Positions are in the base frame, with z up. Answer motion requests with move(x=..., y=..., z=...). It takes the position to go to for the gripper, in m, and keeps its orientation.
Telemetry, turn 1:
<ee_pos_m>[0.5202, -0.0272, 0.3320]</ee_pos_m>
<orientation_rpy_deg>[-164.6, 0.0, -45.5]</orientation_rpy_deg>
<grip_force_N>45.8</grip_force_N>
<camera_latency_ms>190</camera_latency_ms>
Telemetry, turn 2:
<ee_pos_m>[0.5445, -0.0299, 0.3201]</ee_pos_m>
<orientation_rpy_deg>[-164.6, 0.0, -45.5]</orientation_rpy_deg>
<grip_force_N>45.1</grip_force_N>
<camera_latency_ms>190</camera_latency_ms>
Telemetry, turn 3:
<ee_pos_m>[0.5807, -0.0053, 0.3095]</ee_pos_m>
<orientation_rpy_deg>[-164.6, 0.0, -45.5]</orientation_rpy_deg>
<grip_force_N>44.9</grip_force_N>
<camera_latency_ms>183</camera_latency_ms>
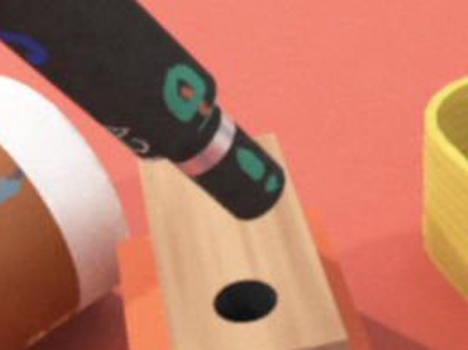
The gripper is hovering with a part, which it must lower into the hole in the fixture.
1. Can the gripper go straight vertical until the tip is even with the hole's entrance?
move(x=0.5807, y=-0.0053, z=0.2882)

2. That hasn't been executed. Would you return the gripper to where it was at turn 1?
move(x=0.5202, y=-0.0272, z=0.3320)

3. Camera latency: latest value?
183 ms

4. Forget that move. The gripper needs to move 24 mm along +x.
move(x=0.6047, y=-0.0053, z=0.3095)
